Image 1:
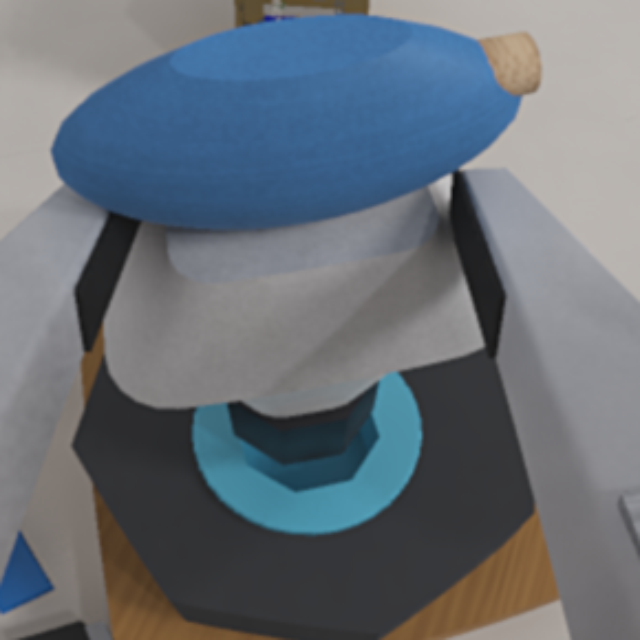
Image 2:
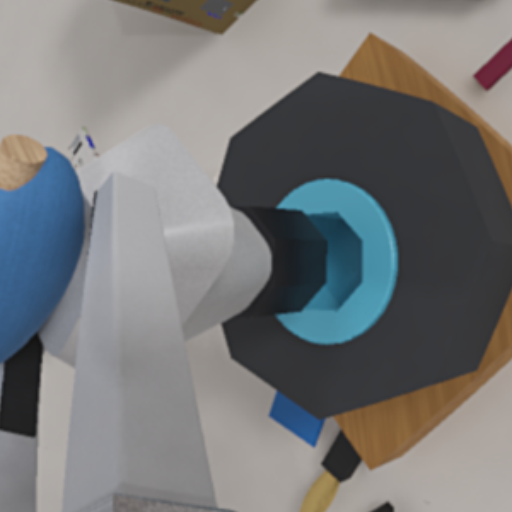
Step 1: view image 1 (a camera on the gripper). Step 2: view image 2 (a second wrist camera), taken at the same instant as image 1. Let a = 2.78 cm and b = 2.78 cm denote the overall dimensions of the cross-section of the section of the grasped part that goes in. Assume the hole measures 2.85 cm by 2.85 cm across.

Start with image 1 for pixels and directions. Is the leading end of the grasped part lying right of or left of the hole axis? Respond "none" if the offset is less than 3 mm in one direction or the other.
none

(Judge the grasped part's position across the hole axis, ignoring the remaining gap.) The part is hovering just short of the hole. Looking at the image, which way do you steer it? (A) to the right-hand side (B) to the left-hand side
A

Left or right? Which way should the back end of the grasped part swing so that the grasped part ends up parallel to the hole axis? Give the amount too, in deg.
Right, 1 degree

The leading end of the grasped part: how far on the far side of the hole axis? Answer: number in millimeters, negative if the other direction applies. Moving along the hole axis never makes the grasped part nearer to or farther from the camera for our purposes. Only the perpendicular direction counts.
1.3
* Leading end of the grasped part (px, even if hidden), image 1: (298, 400)
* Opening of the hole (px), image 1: (307, 428)
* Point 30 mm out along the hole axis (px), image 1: (311, 369)
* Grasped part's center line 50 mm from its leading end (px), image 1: (297, 280)
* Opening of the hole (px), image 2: (321, 261)
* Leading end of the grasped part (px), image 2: (288, 260)
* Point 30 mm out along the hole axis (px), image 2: (251, 259)
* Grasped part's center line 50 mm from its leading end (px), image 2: (145, 265)
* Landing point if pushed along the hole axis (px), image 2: (314, 261)
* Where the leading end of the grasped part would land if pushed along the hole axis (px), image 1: (297, 422)

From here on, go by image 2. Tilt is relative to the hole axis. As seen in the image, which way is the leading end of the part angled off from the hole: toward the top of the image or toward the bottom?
top

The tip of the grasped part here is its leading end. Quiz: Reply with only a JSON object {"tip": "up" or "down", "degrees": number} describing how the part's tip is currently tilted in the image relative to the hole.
{"tip": "up", "degrees": 2}
